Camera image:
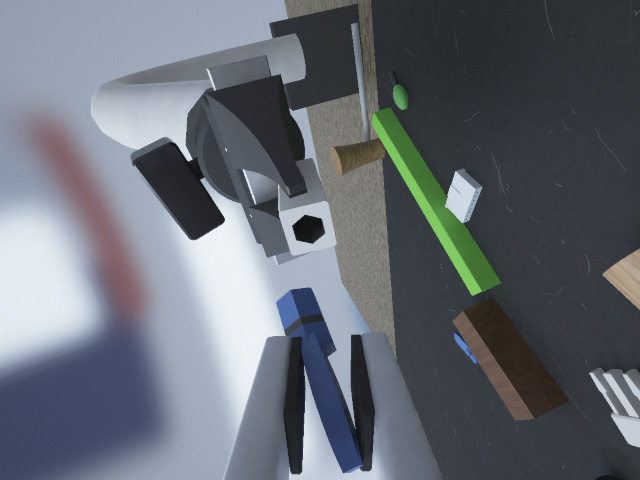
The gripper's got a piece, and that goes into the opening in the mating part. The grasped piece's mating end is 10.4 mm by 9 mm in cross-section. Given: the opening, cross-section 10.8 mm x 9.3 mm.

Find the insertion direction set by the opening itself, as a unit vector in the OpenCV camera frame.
[-0.14, -0.53, 0.84]
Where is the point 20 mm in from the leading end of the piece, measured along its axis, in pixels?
[324, 379]
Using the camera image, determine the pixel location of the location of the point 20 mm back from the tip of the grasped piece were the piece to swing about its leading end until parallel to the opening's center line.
[302, 371]
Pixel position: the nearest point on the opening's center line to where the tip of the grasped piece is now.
[319, 287]
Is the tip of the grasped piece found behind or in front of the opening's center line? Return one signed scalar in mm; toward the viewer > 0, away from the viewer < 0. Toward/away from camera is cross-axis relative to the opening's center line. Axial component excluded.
-2.6
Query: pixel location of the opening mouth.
[308, 229]
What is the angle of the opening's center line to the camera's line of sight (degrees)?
31
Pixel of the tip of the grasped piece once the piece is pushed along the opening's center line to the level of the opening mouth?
[291, 239]
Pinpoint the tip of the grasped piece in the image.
[296, 298]
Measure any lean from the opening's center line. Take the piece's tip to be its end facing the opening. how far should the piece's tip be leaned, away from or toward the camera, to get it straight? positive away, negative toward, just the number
+17°
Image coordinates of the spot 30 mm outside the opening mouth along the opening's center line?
[320, 293]
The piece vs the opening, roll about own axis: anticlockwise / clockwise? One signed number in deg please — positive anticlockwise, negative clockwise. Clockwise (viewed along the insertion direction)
5
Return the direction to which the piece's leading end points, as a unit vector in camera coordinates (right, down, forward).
[-0.35, -0.71, 0.61]
